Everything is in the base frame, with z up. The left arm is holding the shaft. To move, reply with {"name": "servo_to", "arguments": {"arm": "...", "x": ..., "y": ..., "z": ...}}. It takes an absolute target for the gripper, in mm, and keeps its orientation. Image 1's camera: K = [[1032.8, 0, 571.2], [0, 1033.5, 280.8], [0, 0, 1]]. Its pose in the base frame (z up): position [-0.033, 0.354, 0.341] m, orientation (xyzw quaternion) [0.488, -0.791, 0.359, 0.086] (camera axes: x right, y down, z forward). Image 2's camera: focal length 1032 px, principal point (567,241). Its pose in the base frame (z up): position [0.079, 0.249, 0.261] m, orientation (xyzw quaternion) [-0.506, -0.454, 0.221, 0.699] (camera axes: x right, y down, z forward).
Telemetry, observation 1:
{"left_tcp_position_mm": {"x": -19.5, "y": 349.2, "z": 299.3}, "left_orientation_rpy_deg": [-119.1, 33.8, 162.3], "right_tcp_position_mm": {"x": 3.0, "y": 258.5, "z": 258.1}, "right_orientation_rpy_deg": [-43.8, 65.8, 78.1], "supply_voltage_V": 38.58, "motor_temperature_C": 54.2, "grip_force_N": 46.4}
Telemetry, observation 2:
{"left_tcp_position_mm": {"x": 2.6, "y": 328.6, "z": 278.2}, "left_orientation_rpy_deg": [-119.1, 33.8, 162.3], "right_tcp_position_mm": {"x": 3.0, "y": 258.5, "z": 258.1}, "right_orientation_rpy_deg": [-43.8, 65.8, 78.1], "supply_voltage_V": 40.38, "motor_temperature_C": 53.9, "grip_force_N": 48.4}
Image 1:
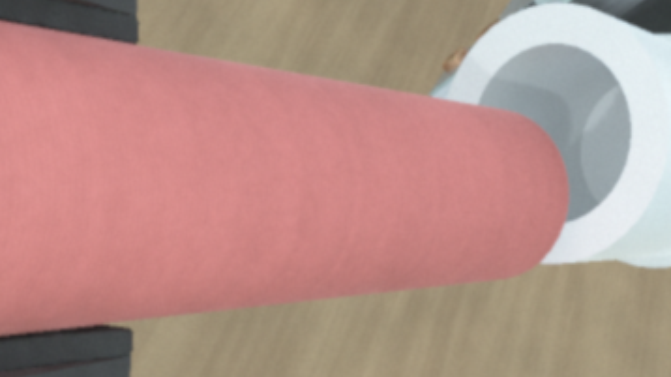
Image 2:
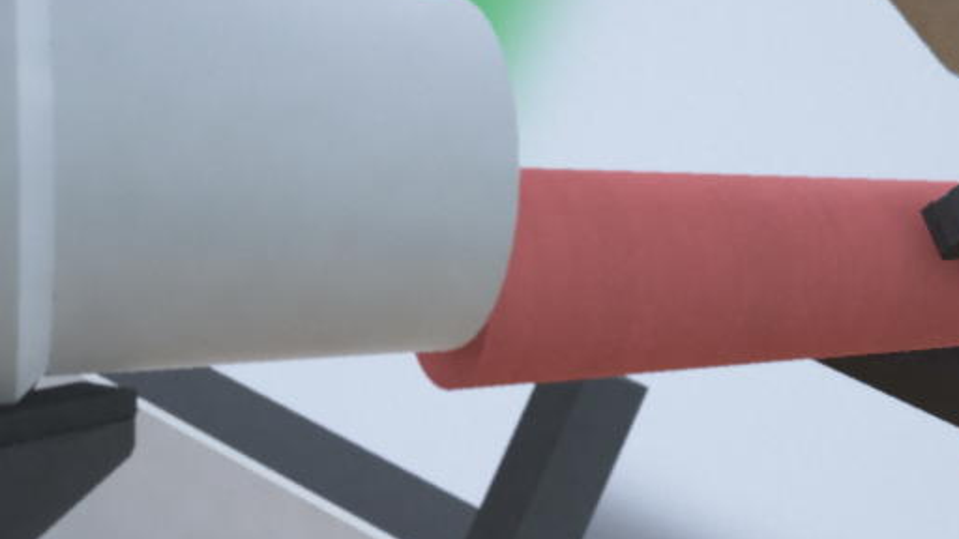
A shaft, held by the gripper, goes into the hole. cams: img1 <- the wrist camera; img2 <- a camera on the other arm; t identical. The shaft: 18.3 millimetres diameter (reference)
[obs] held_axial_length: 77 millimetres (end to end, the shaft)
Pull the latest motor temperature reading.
53.9 C
